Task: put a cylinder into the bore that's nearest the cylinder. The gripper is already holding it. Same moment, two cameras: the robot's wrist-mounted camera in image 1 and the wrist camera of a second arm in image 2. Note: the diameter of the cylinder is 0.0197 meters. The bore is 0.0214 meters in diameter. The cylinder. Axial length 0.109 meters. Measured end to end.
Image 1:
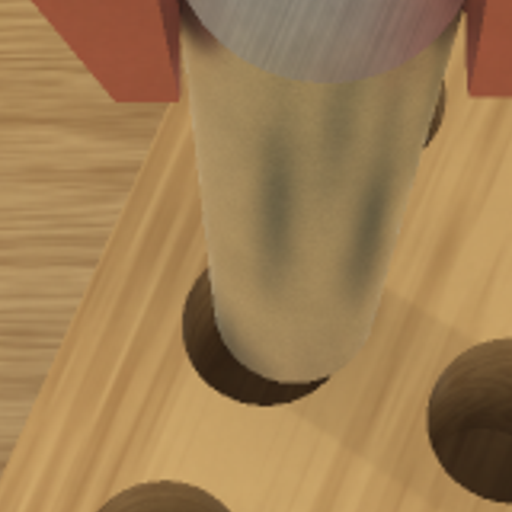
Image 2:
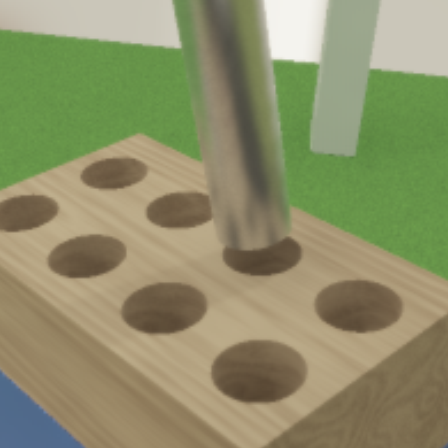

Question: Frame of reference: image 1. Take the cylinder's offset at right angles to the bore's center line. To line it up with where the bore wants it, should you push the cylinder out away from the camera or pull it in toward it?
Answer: Push out
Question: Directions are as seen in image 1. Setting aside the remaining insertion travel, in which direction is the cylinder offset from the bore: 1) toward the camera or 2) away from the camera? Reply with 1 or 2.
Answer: 1
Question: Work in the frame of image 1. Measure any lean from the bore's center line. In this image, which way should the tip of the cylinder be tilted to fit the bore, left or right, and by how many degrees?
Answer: Right, 2 degrees
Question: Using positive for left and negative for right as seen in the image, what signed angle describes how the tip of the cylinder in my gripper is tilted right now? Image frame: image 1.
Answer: 2°
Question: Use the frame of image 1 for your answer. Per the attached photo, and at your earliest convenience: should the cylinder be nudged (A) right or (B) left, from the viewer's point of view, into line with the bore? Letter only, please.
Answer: B
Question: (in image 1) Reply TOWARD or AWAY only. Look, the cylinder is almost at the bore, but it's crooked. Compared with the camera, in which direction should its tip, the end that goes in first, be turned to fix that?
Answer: TOWARD
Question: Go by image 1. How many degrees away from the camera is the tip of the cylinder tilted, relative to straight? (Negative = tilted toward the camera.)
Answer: 6°
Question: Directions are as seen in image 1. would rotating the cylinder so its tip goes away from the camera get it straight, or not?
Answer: no
